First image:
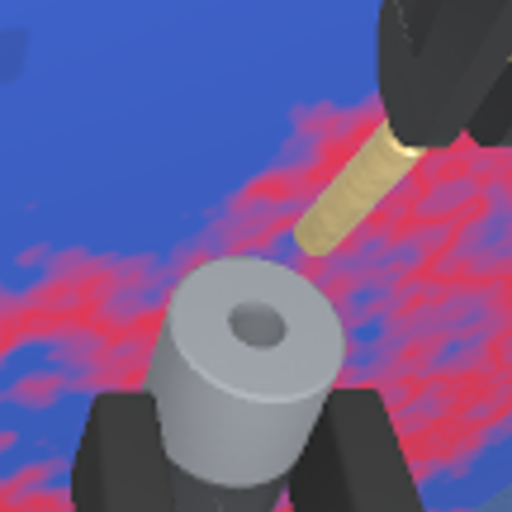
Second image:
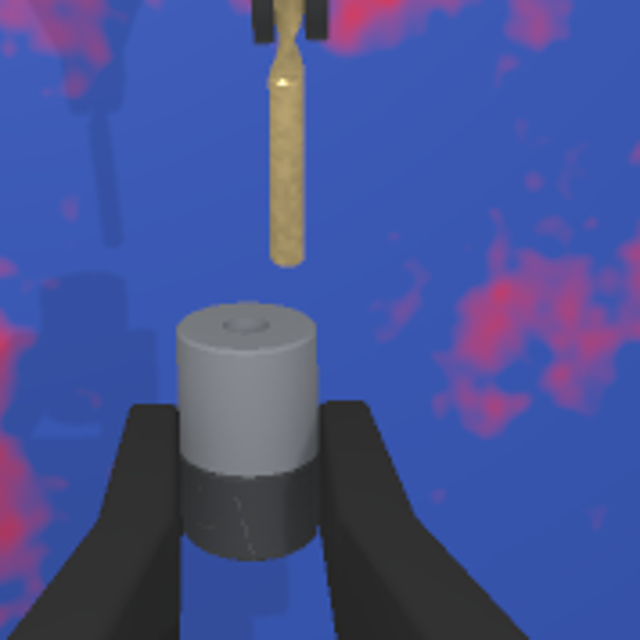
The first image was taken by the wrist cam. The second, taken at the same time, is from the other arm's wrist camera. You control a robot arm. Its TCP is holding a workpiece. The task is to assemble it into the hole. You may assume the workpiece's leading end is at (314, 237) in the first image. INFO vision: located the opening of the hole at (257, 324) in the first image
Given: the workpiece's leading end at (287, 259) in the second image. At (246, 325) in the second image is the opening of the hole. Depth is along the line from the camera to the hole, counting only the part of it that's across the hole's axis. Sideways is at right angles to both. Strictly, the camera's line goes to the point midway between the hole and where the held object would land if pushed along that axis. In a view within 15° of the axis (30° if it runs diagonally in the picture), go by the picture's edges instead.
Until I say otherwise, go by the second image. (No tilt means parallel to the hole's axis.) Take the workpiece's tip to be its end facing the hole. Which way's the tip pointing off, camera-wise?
Away from the camera.

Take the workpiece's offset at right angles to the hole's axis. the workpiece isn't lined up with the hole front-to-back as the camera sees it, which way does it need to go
forward, toward the camera

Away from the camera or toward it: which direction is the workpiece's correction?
Toward the camera.

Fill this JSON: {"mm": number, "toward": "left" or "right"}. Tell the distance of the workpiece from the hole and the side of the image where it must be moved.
{"mm": 4.5, "toward": "left"}

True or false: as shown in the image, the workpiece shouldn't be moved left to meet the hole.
False
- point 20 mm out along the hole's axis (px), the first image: (315, 176)
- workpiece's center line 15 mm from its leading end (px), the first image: (372, 172)
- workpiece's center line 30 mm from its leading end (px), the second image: (286, 15)
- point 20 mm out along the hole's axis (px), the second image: (242, 144)
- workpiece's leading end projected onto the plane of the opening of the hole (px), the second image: (288, 308)
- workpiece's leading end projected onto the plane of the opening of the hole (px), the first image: (298, 277)

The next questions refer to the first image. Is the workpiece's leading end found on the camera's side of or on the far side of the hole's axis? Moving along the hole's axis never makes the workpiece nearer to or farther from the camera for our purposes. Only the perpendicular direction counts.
far side

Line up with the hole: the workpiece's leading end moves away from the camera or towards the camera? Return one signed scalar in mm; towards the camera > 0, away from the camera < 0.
6.6

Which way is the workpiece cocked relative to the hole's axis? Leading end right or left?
left
